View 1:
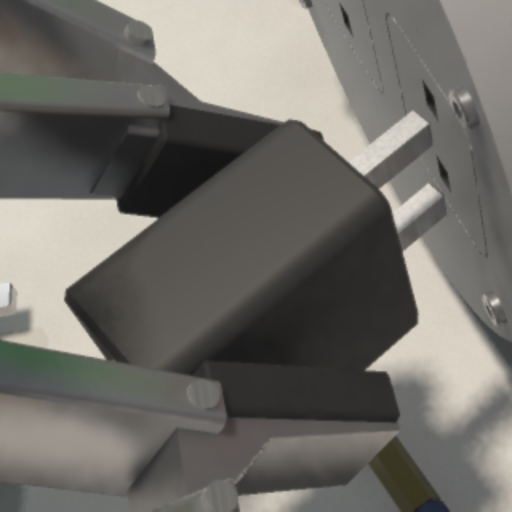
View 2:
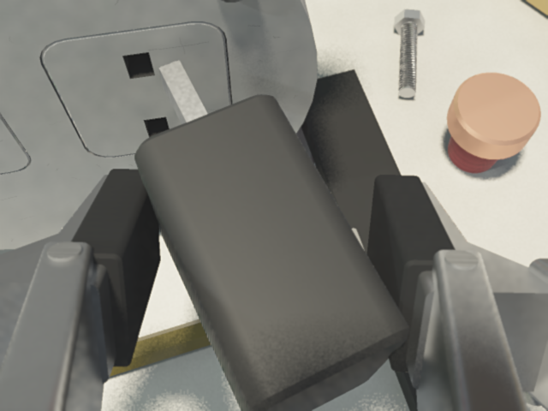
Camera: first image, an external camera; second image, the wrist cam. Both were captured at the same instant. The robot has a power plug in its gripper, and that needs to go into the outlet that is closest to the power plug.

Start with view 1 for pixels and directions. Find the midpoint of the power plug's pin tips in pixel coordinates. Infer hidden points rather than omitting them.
x=432, y=163

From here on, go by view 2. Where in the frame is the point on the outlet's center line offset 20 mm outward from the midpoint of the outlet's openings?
x=158, y=184

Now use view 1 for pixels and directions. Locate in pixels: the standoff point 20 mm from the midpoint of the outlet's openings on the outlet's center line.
x=336, y=185

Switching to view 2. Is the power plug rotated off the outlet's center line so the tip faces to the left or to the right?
left

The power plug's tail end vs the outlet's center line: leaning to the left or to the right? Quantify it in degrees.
right, 16°

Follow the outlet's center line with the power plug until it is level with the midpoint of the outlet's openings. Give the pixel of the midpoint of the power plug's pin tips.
x=174, y=90

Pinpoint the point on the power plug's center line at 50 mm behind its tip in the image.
x=288, y=325

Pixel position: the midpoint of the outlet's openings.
x=149, y=98

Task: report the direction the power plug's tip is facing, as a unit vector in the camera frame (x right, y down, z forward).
[-0.44, -0.82, 0.36]

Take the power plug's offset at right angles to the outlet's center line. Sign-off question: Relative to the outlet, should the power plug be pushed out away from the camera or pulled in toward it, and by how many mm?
Out away from the camera, 1.9 mm

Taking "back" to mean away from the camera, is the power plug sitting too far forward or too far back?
too far forward

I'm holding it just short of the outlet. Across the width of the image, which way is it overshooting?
To the right.

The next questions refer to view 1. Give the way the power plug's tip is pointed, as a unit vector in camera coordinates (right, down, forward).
[0.73, -0.59, 0.35]

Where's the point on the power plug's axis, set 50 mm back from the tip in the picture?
x=207, y=348

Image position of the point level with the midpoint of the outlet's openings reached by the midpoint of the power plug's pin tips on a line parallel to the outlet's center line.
x=450, y=155

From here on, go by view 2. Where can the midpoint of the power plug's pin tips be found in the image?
x=176, y=105

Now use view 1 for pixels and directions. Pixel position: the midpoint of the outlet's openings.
x=437, y=139

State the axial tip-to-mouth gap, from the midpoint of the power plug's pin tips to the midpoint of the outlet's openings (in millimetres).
3.5 mm

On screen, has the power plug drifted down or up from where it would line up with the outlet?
Down

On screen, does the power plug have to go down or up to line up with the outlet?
Up
